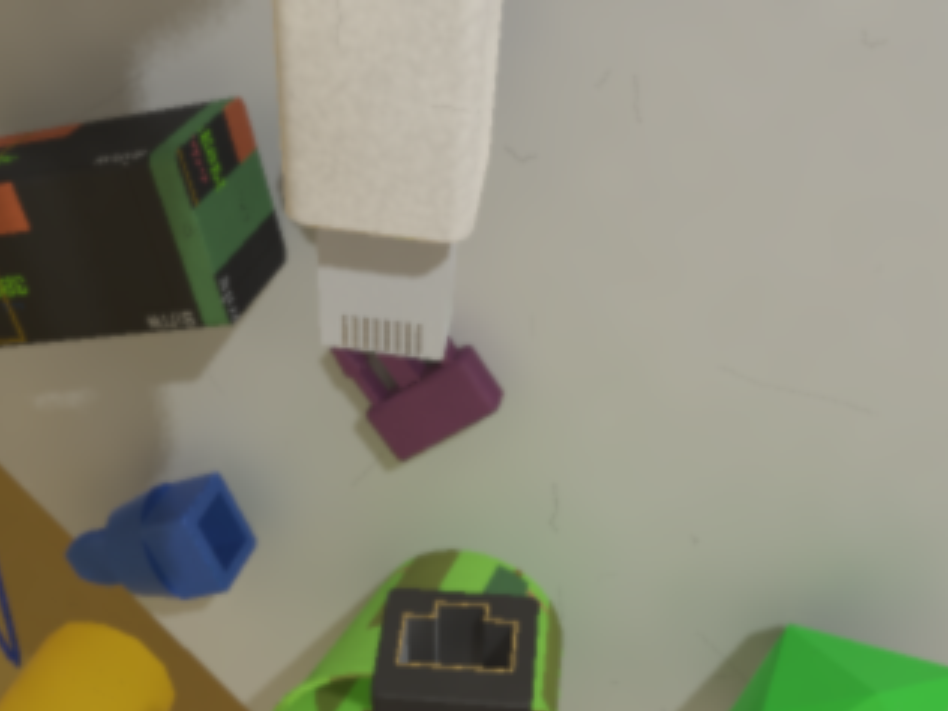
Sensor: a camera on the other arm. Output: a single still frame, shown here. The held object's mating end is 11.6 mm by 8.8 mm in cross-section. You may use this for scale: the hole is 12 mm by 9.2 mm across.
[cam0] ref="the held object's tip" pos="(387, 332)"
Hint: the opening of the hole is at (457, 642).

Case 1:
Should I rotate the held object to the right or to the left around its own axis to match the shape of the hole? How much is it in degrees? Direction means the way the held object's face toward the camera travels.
2 degrees right
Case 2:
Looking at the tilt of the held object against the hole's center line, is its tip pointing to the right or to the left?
Left
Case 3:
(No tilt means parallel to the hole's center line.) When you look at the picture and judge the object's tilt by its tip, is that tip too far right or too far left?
The tip is too far left.
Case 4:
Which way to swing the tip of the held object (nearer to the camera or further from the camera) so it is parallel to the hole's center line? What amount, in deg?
6 degrees nearer
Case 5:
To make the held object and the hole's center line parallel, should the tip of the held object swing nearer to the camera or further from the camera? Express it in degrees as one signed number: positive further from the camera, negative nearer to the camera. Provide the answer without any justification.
-6
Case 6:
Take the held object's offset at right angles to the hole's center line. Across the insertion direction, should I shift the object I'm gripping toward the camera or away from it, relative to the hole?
I should shift it toward the camera.
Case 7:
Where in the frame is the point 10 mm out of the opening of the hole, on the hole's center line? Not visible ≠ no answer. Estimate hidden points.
(458, 574)
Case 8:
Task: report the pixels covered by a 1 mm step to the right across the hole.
9.2
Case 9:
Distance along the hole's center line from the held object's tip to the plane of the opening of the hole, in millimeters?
29.6 mm
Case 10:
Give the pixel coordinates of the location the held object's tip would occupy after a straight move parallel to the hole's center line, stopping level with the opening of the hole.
(396, 561)
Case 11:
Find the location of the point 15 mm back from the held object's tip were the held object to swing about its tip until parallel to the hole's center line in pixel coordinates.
(380, 177)
